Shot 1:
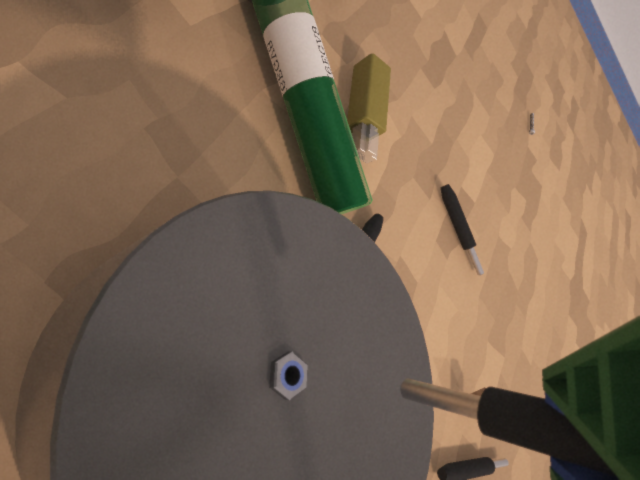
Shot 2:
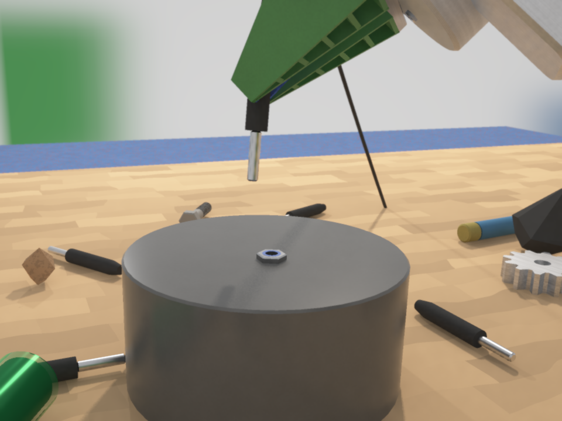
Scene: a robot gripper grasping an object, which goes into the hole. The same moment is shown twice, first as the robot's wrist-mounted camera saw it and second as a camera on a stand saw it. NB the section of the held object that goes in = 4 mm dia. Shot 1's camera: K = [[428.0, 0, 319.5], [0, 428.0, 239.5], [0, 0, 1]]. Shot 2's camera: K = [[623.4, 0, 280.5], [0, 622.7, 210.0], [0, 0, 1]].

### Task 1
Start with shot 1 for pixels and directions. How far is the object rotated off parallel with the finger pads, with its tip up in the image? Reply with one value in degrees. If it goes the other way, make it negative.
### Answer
0.7
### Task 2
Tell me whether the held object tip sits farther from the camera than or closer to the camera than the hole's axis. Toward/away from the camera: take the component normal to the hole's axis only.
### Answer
Farther
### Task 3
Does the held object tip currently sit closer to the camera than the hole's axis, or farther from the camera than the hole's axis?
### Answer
Farther
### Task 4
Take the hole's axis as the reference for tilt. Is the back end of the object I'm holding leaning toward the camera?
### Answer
No.
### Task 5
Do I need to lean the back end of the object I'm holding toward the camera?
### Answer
Yes.
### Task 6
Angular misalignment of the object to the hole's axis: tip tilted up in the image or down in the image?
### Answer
Up
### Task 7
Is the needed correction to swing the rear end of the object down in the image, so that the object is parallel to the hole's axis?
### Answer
No
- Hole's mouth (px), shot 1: (292,375)
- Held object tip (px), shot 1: (404,387)
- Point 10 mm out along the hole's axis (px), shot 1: (319,376)
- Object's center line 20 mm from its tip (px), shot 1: (500,413)
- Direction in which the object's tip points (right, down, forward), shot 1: [-0.66, 0.04, 0.75]
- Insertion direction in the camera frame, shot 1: [-0.64, 0.21, 0.74]
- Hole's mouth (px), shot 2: (271,253)
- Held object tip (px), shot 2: (252,181)
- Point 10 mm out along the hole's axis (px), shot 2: (272,226)
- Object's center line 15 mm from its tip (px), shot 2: (255,139)
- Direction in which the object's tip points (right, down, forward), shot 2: [-0.08, 0.99, 0.10]
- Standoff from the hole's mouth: 24.8 mm
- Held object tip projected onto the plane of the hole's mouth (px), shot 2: (251,246)
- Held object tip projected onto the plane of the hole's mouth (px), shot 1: (325,383)
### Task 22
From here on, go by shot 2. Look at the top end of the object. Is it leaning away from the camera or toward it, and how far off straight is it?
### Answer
Away from the camera, 9.4 degrees
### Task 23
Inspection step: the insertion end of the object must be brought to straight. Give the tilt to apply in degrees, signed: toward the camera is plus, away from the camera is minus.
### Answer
-9.4°
